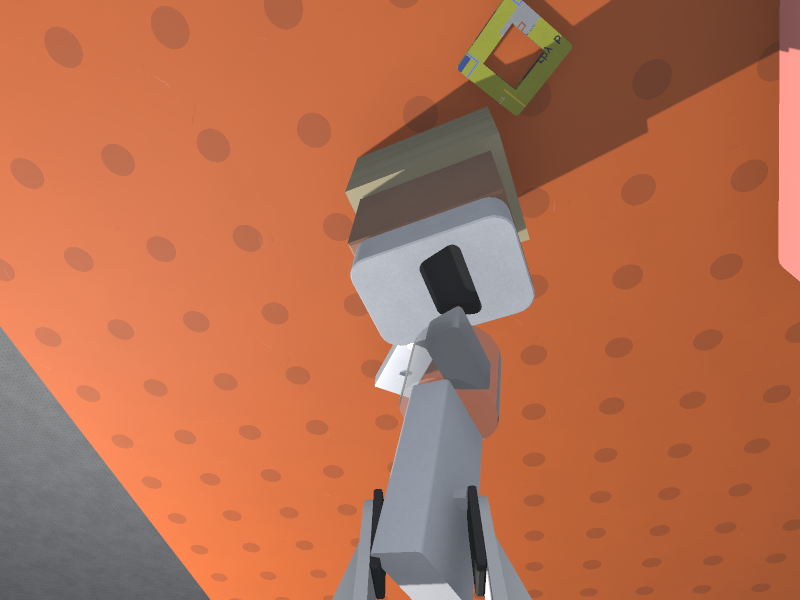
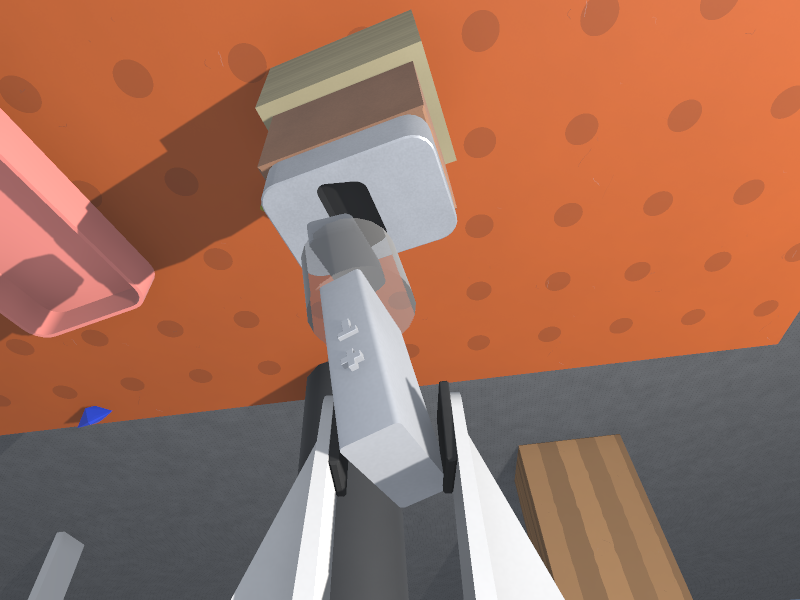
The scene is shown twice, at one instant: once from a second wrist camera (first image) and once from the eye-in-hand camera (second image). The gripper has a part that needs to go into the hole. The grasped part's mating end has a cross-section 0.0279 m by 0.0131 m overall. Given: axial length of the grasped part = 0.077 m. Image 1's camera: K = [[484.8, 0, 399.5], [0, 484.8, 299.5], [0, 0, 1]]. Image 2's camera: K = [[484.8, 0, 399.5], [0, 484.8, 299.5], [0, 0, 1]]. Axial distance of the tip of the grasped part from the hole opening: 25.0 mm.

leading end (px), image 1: (458, 339)
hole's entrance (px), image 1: (449, 285)
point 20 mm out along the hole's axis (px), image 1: (452, 317)
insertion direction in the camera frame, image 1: [0.04, -0.56, 0.83]
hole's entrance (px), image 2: (355, 216)
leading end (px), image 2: (347, 247)
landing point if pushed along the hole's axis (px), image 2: (348, 203)
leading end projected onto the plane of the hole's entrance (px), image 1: (455, 297)

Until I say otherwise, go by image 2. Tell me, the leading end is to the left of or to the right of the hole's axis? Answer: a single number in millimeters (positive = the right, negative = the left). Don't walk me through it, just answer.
-2.5

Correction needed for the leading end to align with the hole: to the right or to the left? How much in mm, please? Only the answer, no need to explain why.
right, 2.5 mm

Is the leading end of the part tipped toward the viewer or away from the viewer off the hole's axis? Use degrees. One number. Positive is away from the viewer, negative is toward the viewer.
4

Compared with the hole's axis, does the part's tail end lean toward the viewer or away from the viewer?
toward

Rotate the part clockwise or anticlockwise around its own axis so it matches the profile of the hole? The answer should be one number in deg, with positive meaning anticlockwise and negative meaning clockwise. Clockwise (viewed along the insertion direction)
-4

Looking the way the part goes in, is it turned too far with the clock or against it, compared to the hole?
Against it

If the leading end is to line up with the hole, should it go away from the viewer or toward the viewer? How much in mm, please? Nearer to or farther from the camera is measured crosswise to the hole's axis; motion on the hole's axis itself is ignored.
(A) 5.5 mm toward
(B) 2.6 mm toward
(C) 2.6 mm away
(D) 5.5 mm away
D

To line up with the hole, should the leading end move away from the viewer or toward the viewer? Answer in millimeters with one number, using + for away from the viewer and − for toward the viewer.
5.5

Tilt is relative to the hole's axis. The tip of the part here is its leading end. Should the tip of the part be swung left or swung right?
It should be swung right.
